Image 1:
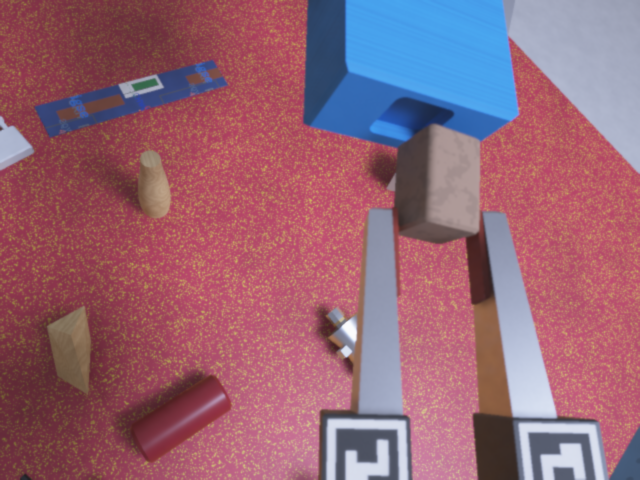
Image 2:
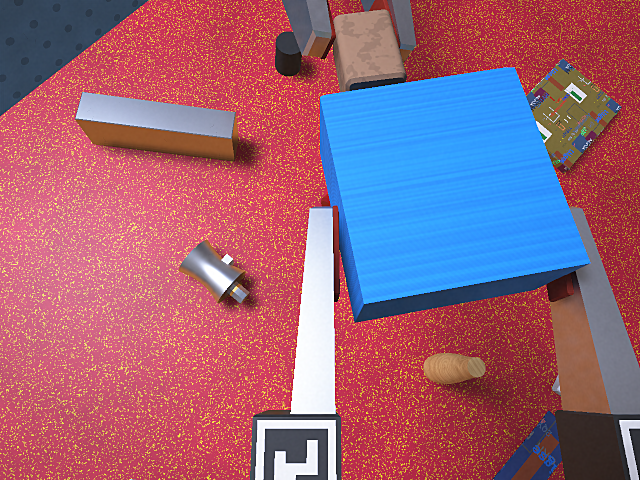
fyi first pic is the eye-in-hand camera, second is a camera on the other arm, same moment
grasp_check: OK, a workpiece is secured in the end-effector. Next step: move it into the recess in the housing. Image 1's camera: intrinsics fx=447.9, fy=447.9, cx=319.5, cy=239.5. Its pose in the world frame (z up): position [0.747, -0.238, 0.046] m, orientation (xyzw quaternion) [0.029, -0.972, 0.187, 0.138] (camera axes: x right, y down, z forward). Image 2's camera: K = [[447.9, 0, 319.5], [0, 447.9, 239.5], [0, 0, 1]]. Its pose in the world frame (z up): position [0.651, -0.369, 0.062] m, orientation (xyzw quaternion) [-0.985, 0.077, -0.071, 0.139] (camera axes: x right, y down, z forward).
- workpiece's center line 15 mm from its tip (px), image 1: (435, 196)
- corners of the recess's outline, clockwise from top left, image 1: (400, 94), (458, 112), (419, 144), (366, 130)

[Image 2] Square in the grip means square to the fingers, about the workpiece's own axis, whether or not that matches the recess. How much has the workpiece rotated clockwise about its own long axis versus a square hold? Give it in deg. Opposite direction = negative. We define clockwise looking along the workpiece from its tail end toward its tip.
22

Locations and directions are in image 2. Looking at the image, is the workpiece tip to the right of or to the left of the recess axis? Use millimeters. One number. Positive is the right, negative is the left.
-7.7

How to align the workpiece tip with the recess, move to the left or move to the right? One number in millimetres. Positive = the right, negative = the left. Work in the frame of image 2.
7.7
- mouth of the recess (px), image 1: (410, 121)
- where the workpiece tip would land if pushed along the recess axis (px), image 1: (436, 129)
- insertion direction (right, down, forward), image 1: [0.02, -0.95, 0.32]
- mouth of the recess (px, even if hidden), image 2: (407, 107)
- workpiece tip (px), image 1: (437, 142)
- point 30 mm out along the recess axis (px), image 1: (416, 232)

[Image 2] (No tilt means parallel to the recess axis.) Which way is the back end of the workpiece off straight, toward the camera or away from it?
Away from the camera, by 6°.

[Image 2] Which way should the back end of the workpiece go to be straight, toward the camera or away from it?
Toward the camera, by 6°.
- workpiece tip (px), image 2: (375, 99)
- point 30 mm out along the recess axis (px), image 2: (382, 19)

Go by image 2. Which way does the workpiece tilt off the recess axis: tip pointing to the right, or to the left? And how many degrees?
1° left

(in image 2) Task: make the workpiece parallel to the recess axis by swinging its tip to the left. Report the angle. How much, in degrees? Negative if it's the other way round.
-1
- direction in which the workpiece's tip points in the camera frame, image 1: [0.10, -0.96, 0.25]

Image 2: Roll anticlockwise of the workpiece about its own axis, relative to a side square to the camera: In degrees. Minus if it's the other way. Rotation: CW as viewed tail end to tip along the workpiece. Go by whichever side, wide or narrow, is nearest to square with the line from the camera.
13
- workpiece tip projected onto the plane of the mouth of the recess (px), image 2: (378, 112)
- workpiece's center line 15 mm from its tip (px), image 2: (365, 58)

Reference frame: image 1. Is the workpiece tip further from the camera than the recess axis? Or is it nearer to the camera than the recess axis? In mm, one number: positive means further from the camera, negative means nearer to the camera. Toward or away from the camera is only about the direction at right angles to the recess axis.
4.9
